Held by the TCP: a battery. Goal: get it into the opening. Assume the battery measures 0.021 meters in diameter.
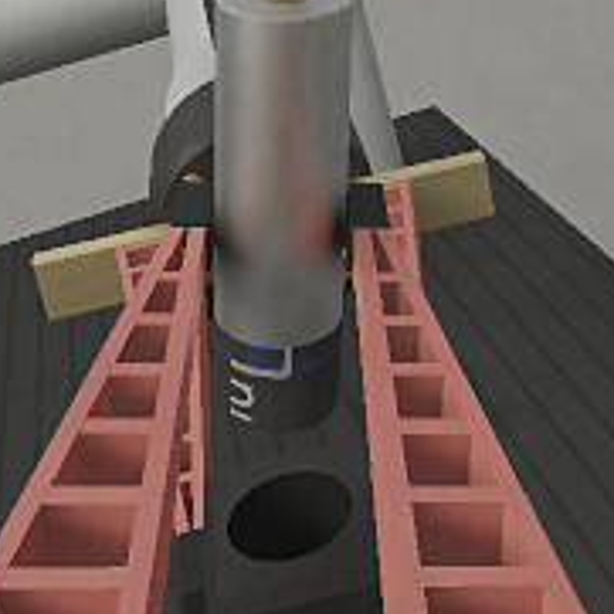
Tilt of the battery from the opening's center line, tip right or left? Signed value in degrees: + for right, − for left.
-12
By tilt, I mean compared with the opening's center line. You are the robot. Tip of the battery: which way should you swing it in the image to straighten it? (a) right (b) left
a
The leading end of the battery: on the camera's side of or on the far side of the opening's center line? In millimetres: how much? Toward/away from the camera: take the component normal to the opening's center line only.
1 mm to the far side
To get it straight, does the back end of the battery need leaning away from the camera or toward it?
Away from the camera
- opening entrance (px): (289, 514)
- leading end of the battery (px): (277, 393)
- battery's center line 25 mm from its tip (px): (279, 261)
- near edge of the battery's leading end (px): (285, 435)
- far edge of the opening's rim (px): (281, 475)
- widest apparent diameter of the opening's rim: 130 px
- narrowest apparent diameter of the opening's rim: 84 px
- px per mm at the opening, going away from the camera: 3.9
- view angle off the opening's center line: 53°
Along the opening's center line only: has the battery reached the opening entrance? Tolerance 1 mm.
no
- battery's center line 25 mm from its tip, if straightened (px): (246, 258)
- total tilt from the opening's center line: 13°
